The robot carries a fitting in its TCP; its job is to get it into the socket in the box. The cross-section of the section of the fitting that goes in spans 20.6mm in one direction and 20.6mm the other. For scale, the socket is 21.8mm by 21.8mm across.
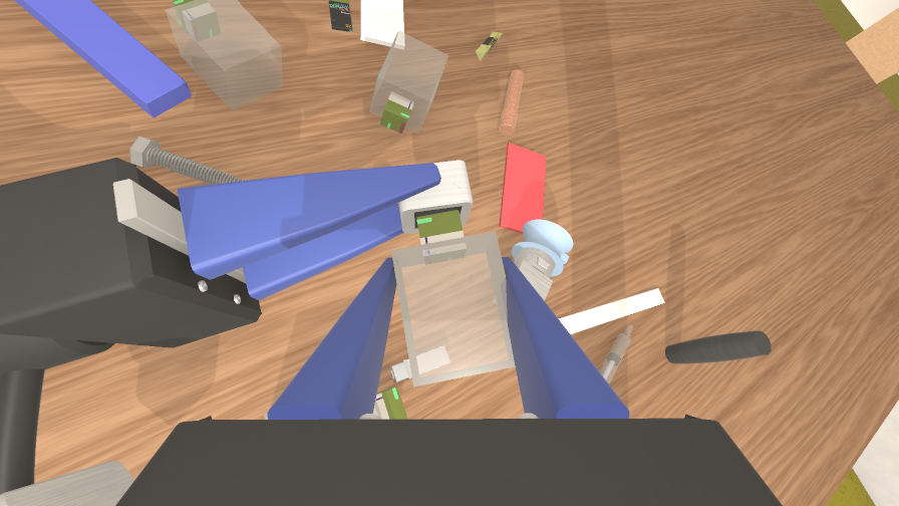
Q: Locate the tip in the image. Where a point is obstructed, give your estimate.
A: (437, 219)

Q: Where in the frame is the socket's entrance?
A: (437, 217)

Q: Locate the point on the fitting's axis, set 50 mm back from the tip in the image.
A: (456, 318)

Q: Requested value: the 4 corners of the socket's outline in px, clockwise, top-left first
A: (416, 212), (459, 207), (456, 222), (416, 227)

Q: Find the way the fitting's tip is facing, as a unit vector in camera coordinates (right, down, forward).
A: [-0.19, -0.96, 0.21]

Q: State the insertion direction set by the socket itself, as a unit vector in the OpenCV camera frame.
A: [-0.17, -0.95, 0.26]

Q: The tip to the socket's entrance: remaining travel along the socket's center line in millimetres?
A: 3.0 mm

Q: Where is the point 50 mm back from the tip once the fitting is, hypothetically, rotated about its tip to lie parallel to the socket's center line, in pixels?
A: (454, 317)

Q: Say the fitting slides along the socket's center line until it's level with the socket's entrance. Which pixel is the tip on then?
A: (436, 214)

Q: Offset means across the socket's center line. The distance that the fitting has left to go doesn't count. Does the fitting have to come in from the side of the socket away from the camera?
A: No

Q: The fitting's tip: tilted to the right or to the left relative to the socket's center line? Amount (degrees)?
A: left, 1°

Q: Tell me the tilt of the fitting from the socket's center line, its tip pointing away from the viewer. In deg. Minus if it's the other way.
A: -3

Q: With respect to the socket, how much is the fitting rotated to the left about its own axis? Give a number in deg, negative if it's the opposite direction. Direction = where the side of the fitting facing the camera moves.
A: 4
